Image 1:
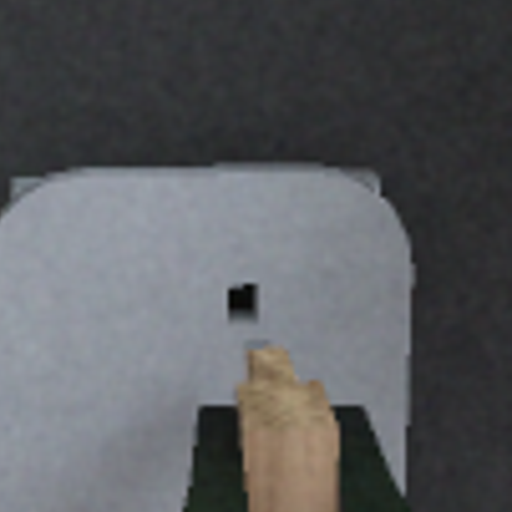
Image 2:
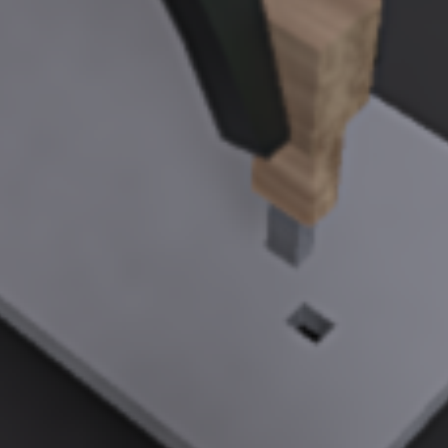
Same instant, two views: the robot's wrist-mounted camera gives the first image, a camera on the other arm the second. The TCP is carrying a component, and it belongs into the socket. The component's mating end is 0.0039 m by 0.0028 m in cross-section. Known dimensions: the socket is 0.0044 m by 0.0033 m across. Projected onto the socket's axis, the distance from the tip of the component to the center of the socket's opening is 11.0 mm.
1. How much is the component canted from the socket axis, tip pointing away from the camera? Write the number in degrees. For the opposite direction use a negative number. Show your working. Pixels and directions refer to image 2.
If it were straight, the component would be seen about 37° from end-on
It's seen about 37° from end-on
Its tail end leans 37 - 37 = 0°
=> 0
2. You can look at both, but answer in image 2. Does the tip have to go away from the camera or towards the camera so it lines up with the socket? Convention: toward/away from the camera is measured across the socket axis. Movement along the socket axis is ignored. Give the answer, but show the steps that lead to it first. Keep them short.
Image 2: tip at (289, 250), socket at (310, 323)
Image 1: tip at (258, 356), socket at (243, 303)
Let g be the gap along the axis, d the offset away from image 2's camera, and s the offset to the right in image 2
s ≈ -2.8 mm
In image 2 it looks 7.0 mm out along the axis: 0.56 g + 0.83 d + 0.01 s = 7.0
In image 1 it looks 0.0 mm across the axis (right is positive): -0.95 d - 0.33 s = 0.0
Solving: g = 11.1 mm, d = 1.0 mm
=> Towards
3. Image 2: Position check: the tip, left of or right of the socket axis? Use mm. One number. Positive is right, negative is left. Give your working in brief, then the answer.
Tip at (289, 250), socket at (310, 323)
Gap along the axis ≈ 11.0 mm
Pushed straight in, it lands at (284, 312)
Its miss has a component of 26.8 px left
Scale that way ≈ 9.45 px/mm
Offset = 26.8 / 9.45 = 2.8 mm
=> -2.8
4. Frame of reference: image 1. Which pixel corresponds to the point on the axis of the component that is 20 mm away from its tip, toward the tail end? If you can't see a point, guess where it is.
(276, 417)
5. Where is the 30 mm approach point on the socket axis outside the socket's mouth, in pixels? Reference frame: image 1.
(267, 386)
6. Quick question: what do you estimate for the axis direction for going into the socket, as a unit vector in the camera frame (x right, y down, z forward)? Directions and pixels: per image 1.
[0.00, -0.32, 0.95]
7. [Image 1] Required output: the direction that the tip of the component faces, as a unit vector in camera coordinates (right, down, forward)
[0.00, -0.32, 0.95]
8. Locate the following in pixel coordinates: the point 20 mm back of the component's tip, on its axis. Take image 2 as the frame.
(299, 121)
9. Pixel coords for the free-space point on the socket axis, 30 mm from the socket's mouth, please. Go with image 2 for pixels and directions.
(329, 140)
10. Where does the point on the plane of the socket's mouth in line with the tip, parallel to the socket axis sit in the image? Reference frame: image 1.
(250, 327)
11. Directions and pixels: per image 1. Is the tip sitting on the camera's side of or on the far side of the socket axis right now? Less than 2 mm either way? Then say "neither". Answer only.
Far side
